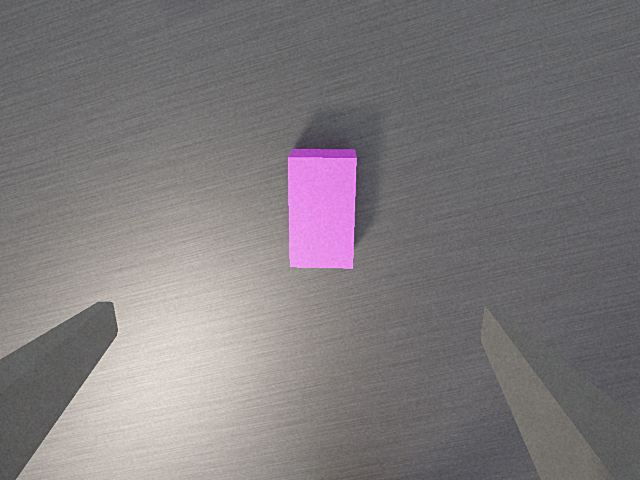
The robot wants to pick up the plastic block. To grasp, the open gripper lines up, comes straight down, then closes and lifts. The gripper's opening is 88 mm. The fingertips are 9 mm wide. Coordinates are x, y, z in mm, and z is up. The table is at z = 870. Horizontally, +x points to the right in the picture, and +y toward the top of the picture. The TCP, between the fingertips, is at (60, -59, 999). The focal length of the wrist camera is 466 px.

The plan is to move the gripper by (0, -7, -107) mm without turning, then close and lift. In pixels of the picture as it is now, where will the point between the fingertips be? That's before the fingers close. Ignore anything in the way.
(316, 214)

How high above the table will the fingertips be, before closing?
22 mm

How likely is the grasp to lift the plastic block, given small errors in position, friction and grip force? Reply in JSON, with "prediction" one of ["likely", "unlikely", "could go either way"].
{"prediction": "could go either way"}
